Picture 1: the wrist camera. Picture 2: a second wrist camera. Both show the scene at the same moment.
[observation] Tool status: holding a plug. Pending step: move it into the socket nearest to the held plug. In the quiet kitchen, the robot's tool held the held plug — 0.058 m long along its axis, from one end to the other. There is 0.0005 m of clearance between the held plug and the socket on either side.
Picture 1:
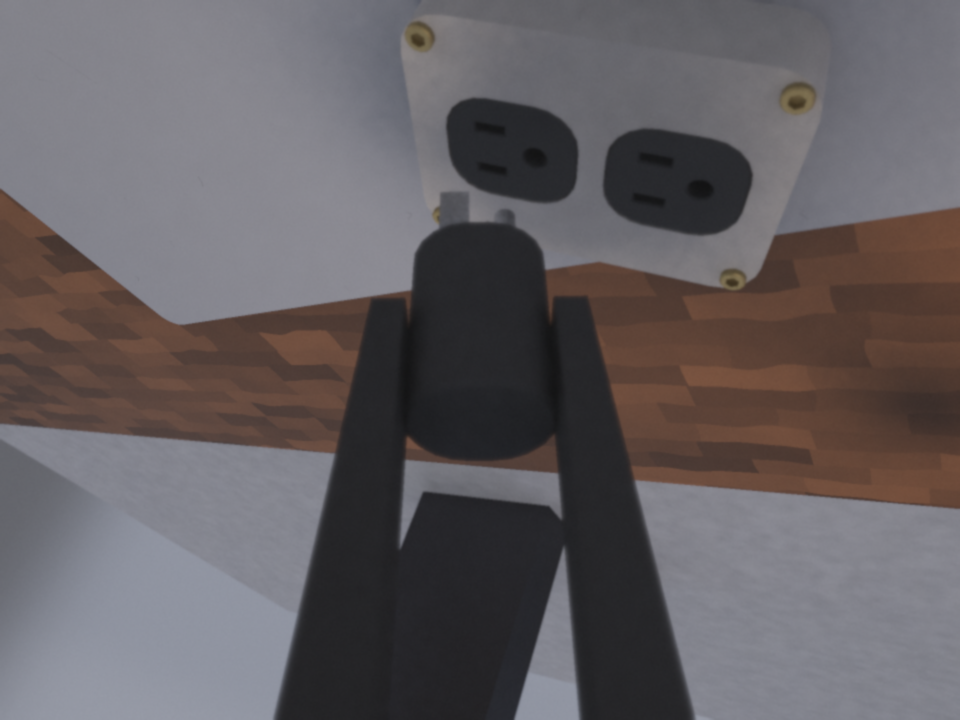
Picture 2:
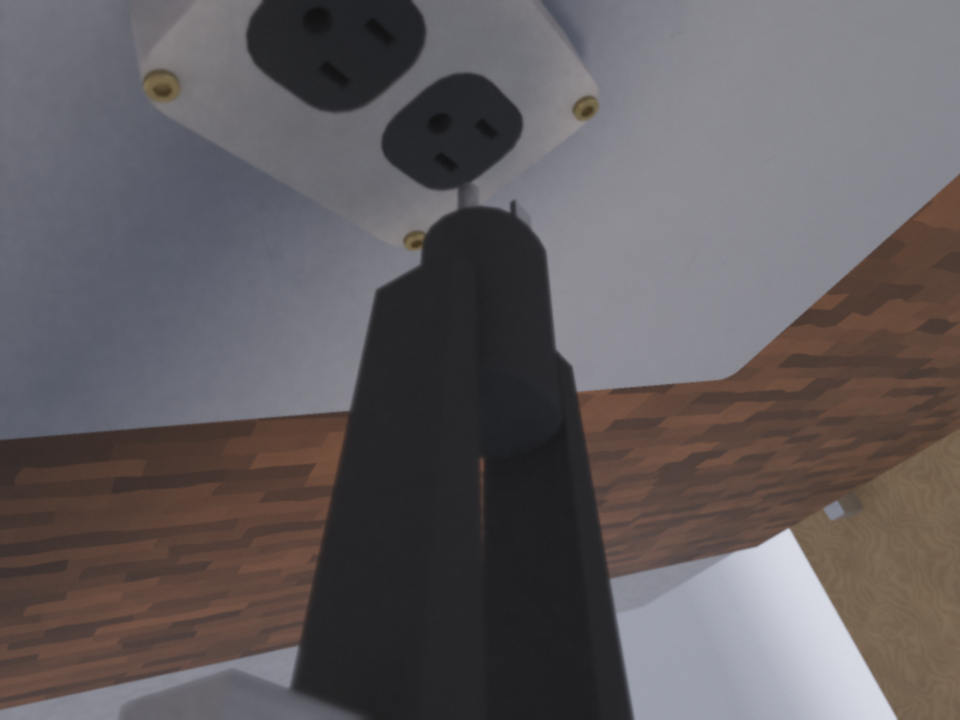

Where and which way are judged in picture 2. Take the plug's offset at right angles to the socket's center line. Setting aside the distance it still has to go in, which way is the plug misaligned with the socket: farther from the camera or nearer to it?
Farther
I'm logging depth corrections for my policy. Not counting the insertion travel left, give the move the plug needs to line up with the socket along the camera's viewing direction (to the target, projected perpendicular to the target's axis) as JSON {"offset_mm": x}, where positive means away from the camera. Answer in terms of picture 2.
{"offset_mm": -1.1}
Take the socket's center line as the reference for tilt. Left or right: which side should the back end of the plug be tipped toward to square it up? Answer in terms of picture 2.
Right
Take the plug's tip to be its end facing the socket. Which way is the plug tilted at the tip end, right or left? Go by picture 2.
Right
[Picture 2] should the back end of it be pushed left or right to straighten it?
right
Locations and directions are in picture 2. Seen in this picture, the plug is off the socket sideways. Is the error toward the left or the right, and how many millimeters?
Toward the left, 0.6 mm
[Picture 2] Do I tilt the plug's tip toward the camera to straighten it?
Yes.
